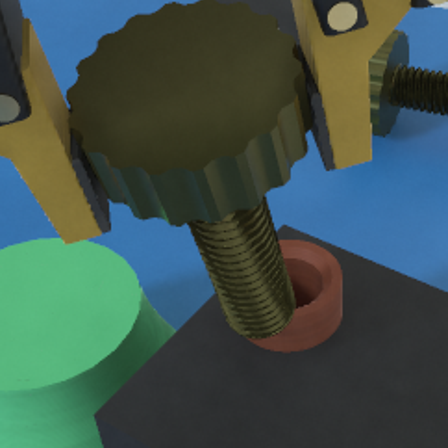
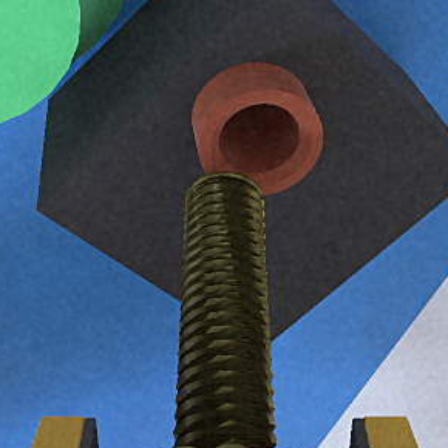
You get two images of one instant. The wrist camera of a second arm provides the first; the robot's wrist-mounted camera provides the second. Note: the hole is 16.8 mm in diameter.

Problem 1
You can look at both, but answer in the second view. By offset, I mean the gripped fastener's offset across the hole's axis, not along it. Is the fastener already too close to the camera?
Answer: No
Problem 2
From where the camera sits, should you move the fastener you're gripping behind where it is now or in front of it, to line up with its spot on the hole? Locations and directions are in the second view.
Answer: In front
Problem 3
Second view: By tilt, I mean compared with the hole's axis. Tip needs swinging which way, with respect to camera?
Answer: Away from the camera.
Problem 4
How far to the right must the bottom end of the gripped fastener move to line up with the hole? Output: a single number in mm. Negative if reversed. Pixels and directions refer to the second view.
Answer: 10
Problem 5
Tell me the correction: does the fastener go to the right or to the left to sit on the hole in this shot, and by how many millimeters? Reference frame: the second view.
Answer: To the right, 10 millimeters
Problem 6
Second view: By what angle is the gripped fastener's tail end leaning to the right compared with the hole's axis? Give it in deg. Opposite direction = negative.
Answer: -11
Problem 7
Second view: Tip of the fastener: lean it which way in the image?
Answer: Left
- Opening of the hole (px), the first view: [286, 277]
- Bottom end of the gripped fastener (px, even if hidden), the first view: [261, 309]
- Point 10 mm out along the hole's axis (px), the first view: [284, 244]
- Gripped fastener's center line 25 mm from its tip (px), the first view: [238, 244]
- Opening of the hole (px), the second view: [261, 144]
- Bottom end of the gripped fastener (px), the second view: [224, 196]
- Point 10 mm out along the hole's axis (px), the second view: [271, 174]
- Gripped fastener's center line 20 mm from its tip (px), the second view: [224, 280]
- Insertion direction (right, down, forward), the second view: [-0.14, -0.43, 0.89]
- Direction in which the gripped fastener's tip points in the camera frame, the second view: [0.01, -0.59, 0.80]
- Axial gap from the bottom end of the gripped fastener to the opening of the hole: 2 mm
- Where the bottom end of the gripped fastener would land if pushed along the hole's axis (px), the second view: [223, 190]
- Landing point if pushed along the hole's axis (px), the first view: [261, 315]
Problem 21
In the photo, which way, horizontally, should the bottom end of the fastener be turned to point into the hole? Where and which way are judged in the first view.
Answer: Left
